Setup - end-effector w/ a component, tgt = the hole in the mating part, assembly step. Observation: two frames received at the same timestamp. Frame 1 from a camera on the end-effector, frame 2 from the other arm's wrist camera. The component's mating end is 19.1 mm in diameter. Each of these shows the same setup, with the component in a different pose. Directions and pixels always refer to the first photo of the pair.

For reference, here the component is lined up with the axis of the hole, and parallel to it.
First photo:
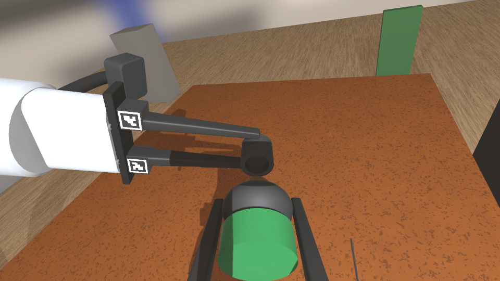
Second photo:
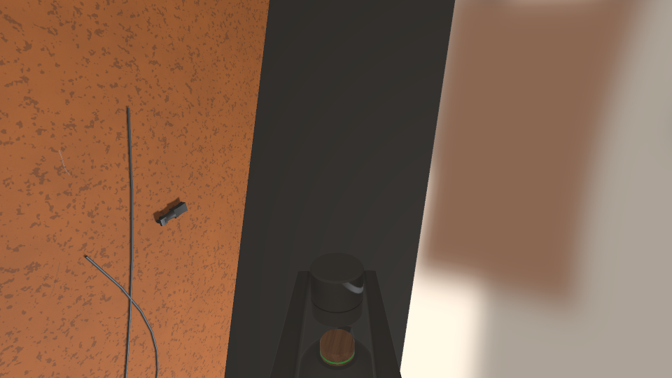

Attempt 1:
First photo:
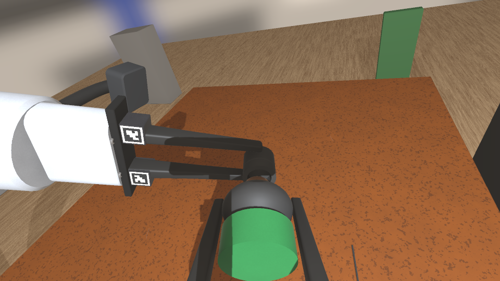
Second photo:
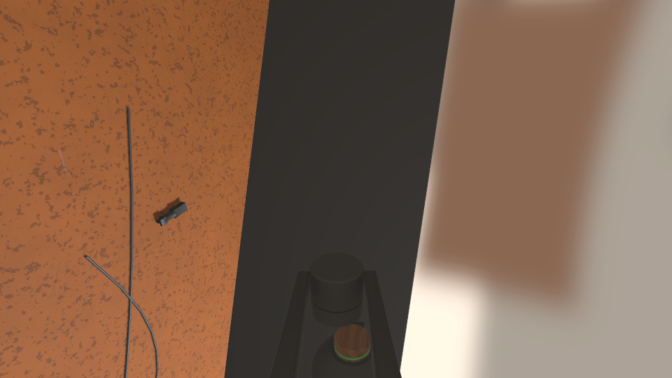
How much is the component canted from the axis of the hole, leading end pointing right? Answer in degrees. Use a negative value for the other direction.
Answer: 0

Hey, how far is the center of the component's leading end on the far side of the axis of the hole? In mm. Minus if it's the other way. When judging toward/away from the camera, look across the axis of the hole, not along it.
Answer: -8.5

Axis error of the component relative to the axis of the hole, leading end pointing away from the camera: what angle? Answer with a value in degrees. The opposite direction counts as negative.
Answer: 0
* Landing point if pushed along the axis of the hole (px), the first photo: (257, 170)
